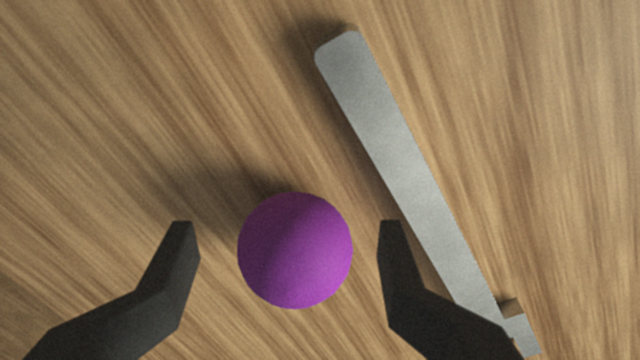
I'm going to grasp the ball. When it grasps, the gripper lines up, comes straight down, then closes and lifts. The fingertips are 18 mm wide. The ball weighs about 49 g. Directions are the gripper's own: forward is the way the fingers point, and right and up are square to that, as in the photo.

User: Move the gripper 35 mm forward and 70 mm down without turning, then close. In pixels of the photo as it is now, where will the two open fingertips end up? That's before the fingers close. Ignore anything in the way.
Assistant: [236, 297] and [357, 296]

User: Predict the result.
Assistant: It slips out as the fingers close.

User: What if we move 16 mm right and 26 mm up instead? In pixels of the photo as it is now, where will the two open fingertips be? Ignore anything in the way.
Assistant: [235, 177] and [436, 176]

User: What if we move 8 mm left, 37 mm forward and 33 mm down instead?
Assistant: [212, 238] and [345, 238]

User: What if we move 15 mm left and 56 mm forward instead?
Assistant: [194, 156] and [329, 155]

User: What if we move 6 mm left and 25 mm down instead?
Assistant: [191, 292] and [355, 290]

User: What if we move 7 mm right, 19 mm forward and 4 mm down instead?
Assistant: [229, 213] and [388, 213]

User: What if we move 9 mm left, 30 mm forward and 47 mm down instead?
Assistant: [209, 272] and [341, 272]
